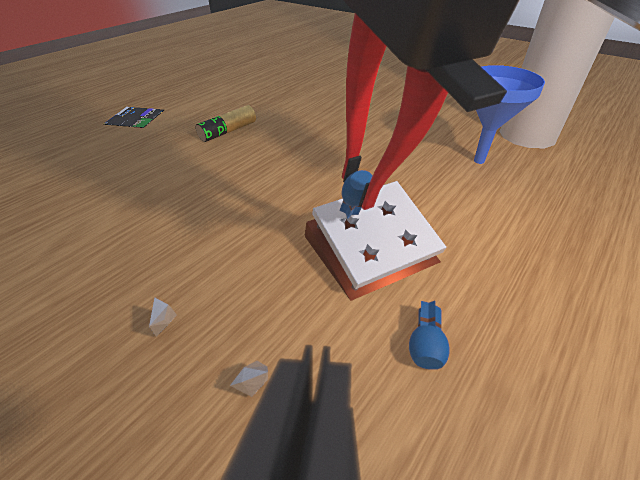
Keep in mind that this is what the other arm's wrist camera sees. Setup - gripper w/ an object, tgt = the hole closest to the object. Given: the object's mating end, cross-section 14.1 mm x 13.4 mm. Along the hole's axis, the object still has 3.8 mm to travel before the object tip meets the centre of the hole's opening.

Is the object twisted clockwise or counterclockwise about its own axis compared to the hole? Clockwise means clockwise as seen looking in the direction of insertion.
Counterclockwise
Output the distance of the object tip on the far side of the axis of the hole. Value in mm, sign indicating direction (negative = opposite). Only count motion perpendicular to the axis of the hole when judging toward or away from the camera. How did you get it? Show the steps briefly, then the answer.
Tip at (349,210), hole at (350,222)
Gap along the axis ≈ 3.8 mm
Pushed straight in, it lands at (348,213)
Its miss has a component of 7.6 px to the far side
Scale that way ≈ 1.09 px/mm
Offset = 7.6 / 1.09 = 7.0 mm
Answer: 7.0
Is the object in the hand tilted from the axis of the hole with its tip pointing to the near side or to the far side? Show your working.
If it were straight, the object would be seen about 39° from end-on
It's seen about 30° from end-on
Its rear end leans 39 - 30 = 9° to the near side, so its tip points to the far side
Answer: Far side
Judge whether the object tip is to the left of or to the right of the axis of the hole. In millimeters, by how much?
Left, 3.0 mm
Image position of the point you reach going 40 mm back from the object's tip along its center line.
(361,180)
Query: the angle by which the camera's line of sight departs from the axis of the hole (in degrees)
37 degrees
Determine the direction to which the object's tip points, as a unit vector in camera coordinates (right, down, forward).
[-0.12, 0.39, 0.91]
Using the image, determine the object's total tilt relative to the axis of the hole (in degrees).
9 degrees
